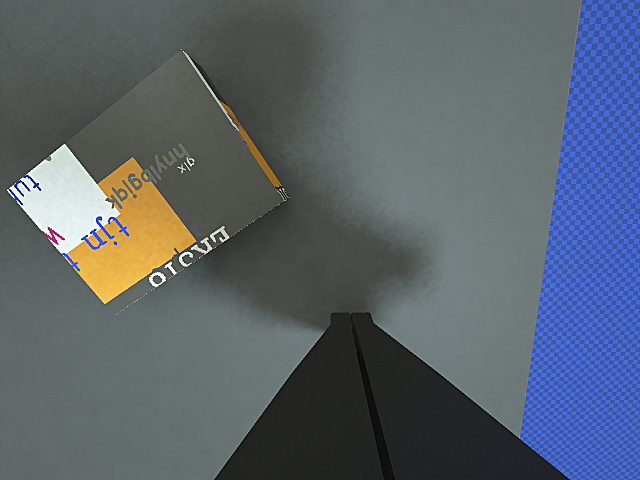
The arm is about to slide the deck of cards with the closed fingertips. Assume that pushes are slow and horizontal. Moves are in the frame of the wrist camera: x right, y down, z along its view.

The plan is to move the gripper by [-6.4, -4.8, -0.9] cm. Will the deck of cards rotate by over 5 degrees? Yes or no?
No
